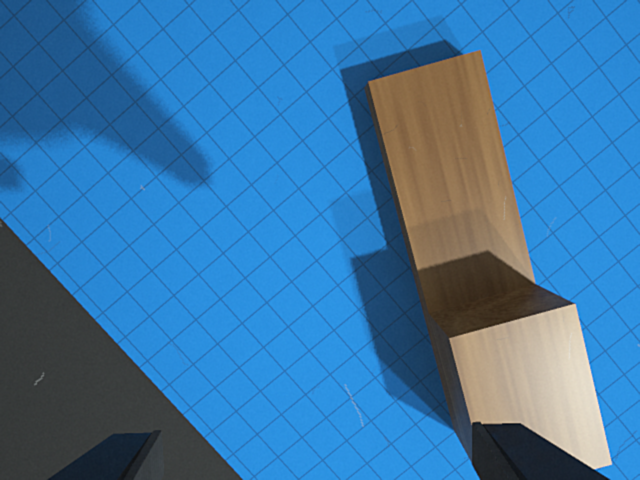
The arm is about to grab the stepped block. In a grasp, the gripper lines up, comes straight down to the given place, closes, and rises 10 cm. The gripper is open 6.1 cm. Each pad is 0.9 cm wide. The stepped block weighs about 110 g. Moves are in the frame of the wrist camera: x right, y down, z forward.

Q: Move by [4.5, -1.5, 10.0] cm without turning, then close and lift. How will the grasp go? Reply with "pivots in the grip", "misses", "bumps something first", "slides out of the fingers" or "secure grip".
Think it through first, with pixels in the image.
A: Open fingertips: [358, 310] and [520, 306]
Their height above the table: 2.5 cm
Way in: a finger hits the stepped block at [547, 335].
Answer: bumps something first
